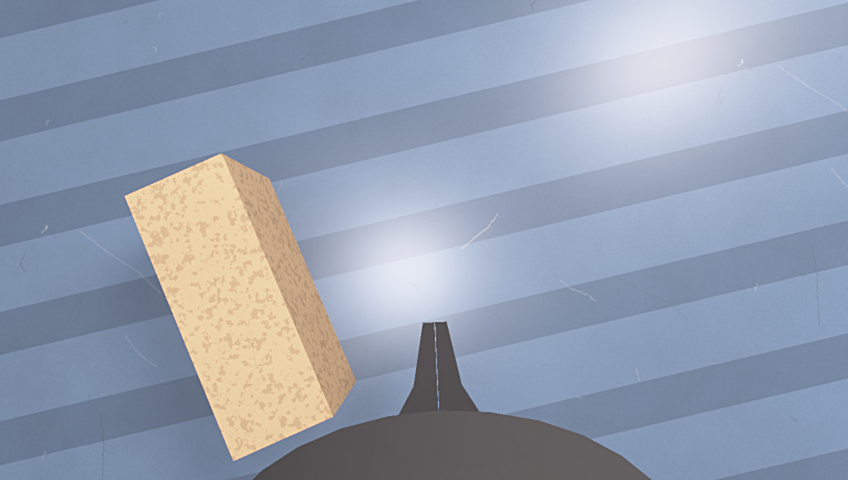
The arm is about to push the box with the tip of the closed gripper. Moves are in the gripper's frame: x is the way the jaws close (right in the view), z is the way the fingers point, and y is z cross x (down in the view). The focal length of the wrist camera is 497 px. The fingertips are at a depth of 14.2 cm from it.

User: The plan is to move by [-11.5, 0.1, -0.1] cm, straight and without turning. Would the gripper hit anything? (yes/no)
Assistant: yes

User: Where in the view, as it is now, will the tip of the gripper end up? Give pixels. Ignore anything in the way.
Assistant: [37, 356]
